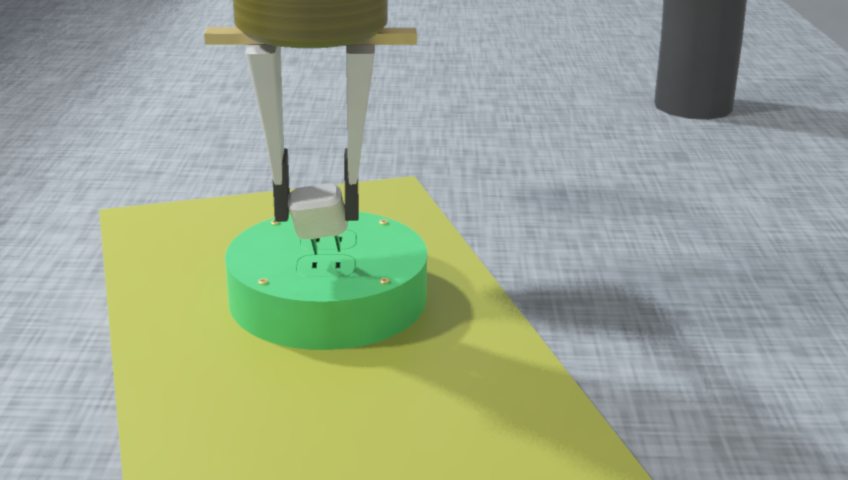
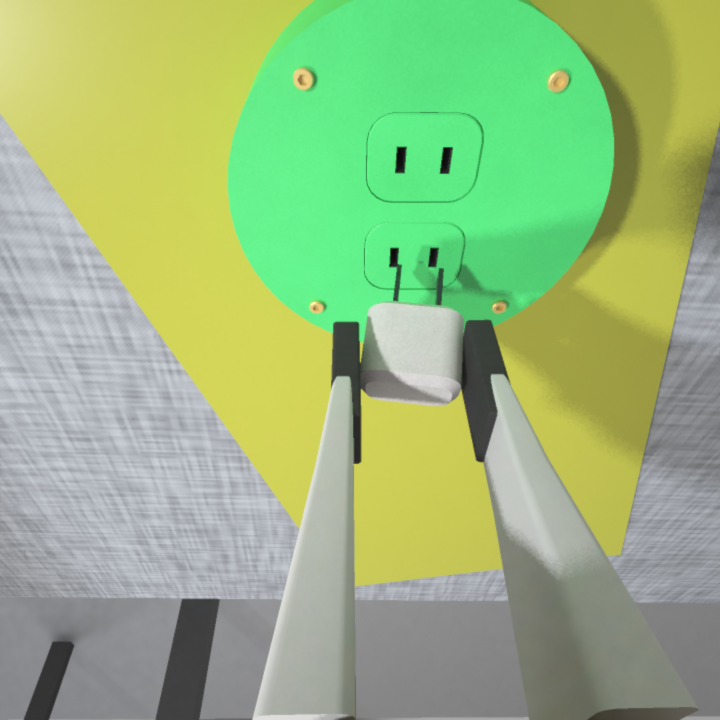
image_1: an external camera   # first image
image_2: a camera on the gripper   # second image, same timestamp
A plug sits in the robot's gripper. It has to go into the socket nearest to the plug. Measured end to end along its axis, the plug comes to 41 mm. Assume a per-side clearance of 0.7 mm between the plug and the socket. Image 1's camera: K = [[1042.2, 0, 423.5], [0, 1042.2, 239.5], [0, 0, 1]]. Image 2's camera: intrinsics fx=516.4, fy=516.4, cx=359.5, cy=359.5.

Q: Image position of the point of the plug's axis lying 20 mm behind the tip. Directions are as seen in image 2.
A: (414, 327)
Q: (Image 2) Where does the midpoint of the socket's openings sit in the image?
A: (413, 257)
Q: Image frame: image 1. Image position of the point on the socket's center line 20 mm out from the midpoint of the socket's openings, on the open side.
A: (325, 232)
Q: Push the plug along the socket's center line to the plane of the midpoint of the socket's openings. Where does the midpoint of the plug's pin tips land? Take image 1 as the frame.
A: (328, 264)
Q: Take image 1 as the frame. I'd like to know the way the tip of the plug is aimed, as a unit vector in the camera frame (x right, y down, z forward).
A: [0.11, 0.70, 0.70]
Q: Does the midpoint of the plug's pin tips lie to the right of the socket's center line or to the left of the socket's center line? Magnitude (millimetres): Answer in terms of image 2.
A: Right, 1 mm
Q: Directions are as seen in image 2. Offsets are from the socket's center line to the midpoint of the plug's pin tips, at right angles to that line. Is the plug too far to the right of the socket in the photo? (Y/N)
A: Y
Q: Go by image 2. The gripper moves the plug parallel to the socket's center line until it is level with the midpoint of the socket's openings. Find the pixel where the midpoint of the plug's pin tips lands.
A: (417, 255)
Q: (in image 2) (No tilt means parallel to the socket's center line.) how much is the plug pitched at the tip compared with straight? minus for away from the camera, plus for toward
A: +16°
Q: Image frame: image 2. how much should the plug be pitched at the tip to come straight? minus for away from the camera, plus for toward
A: -16°
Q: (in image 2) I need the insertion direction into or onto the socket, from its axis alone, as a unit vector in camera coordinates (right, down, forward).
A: [-0.02, -0.71, 0.71]
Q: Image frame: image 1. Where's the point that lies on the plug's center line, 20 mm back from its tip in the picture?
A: (321, 223)
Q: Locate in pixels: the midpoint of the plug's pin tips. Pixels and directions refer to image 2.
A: (419, 271)
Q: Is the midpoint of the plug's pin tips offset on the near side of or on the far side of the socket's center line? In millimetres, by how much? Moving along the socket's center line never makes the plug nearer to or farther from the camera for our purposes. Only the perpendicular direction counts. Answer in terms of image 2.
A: Near side, 1 mm
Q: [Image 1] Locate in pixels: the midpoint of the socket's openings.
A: (326, 265)
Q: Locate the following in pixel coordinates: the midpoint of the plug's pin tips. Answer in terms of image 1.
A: (327, 250)
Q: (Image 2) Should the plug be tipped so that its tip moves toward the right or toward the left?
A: Its tip should move toward the left.
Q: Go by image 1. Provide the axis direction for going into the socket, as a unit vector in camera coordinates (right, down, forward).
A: [-0.02, 0.90, 0.44]
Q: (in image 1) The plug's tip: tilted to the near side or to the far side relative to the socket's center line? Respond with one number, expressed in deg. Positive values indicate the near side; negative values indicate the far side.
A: -18
